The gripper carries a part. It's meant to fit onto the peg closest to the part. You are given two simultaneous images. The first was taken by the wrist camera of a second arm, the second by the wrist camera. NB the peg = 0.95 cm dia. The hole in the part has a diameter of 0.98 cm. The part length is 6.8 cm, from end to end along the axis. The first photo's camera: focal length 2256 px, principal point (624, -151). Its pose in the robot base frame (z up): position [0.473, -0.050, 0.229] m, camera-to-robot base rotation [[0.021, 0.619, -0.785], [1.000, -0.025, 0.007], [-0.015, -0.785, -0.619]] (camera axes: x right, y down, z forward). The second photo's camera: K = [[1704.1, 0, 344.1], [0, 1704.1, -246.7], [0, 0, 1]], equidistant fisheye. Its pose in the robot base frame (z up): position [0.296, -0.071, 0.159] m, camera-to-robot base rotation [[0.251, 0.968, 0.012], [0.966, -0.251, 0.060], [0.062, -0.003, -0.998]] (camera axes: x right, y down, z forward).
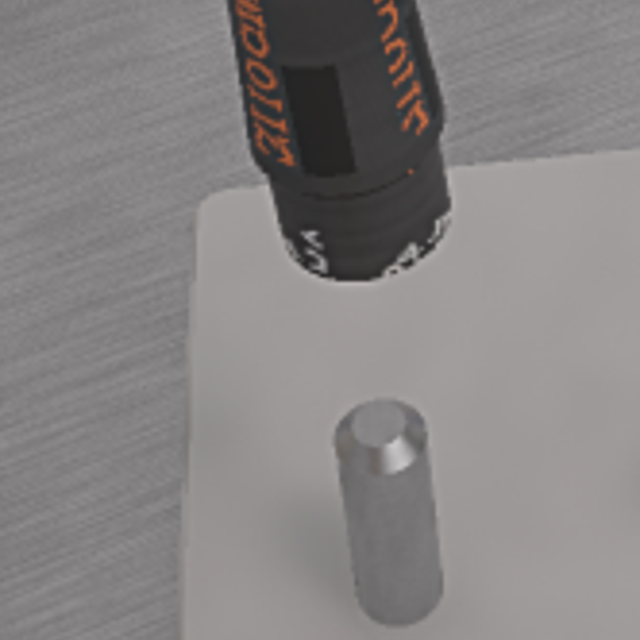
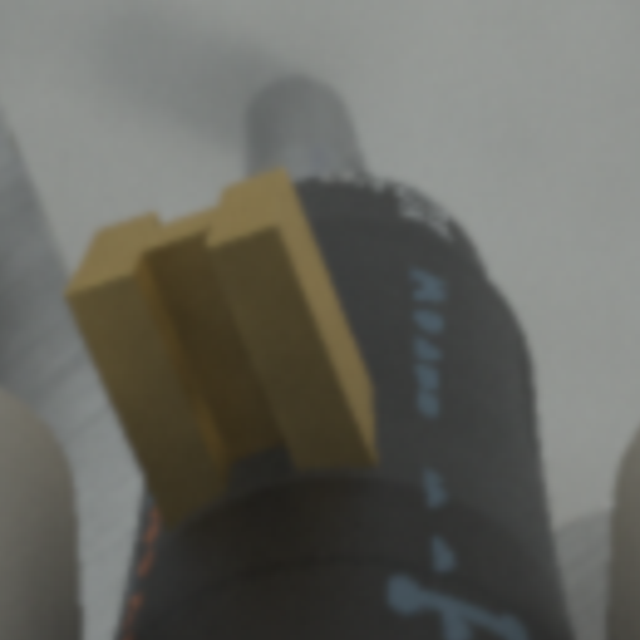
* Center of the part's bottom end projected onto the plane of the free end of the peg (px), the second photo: (319, 186)
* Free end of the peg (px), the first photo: (378, 424)
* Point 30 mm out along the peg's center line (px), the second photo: (335, 360)
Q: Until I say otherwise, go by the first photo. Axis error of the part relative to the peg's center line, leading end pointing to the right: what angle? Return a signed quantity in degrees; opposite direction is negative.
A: 3
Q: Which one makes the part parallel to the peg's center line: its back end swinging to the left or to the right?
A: Right
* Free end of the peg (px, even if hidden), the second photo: (311, 215)
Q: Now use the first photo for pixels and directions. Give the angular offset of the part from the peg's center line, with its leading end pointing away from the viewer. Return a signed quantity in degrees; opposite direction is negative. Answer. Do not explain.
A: -1
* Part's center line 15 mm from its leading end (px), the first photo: (342, 104)
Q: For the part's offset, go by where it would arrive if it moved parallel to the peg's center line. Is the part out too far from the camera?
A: Yes
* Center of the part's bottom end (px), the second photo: (344, 313)
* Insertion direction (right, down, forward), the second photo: [-0.06, 0.00, 1.00]
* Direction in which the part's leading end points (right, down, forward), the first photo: [0.08, 0.79, 0.61]
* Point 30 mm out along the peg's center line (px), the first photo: (352, 222)
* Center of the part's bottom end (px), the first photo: (367, 219)
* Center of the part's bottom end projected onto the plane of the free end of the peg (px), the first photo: (390, 408)
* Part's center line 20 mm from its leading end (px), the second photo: (344, 459)
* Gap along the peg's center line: 28.3 mm
